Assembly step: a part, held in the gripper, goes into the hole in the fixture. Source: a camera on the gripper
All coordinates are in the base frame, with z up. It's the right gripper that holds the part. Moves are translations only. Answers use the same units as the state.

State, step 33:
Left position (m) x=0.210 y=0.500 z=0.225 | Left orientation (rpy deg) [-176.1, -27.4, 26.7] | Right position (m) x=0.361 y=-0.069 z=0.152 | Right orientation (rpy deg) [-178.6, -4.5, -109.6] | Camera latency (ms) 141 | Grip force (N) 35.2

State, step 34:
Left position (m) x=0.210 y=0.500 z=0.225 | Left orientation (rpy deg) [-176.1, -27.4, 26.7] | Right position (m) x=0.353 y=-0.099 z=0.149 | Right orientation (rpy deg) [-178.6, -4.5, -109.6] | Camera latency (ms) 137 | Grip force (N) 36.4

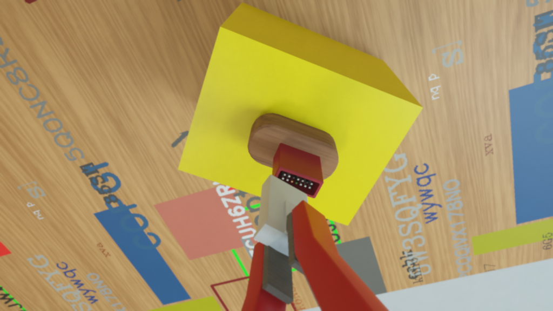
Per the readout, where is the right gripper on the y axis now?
-0.099

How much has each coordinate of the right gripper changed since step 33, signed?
x=-0.008 y=-0.030 z=-0.003
